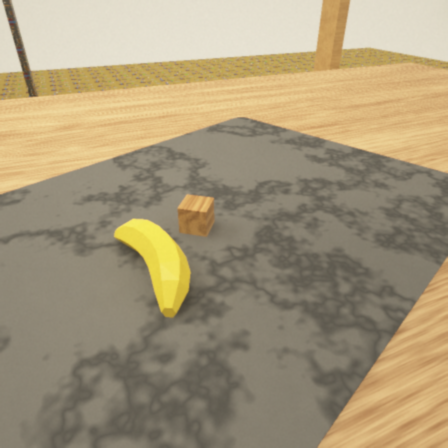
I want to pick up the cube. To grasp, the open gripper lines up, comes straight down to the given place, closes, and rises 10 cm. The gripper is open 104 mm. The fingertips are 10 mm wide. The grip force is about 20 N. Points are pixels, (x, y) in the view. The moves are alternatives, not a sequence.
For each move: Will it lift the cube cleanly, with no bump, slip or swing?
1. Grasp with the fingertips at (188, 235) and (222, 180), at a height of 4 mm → Yes.
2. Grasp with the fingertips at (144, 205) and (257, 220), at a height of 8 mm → Yes.
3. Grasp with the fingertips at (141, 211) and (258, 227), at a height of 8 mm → Yes.
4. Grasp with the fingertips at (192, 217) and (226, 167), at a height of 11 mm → No.
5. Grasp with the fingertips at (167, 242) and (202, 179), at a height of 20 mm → No.
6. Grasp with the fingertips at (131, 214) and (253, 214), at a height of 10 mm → Yes.
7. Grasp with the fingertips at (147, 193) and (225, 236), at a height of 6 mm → Yes.
